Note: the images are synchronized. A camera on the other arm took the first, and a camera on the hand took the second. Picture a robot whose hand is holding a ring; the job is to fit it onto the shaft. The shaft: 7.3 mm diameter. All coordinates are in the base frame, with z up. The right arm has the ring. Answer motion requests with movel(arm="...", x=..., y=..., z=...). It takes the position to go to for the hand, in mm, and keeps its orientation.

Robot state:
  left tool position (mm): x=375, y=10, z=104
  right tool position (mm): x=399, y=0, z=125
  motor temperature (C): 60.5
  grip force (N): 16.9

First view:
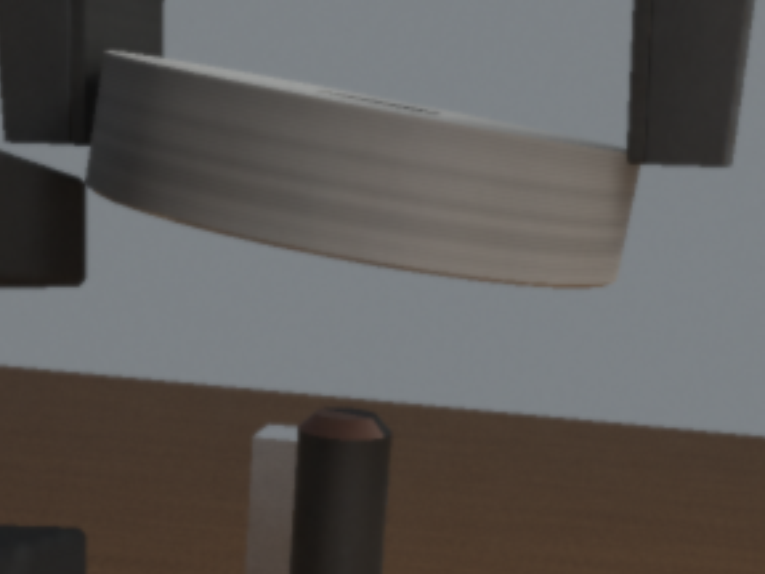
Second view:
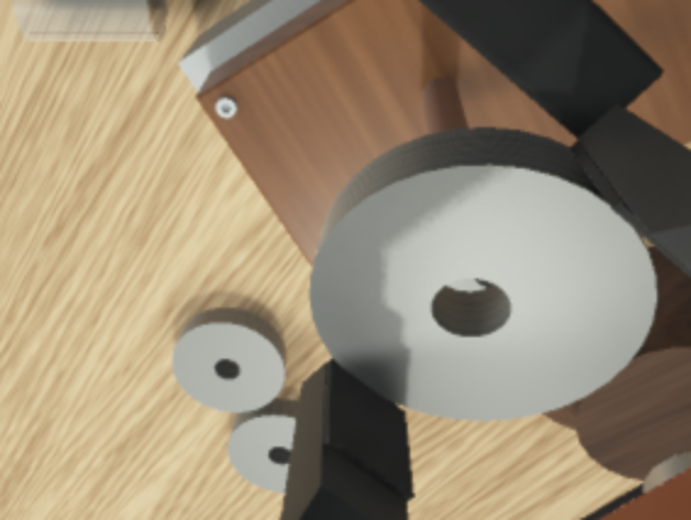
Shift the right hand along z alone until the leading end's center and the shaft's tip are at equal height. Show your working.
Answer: Now at x=399, y=0, z=125
Move by x=0, y=0, z=-15
x: 399 + 0 = 399
y: 0 + 0 = 0
z: 125 - 15 = 110
Final answer: movel(arm="right", x=399, y=0, z=110)

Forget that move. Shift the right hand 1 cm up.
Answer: movel(arm="right", x=399, y=0, z=135)

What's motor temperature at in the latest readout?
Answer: 60.5 C
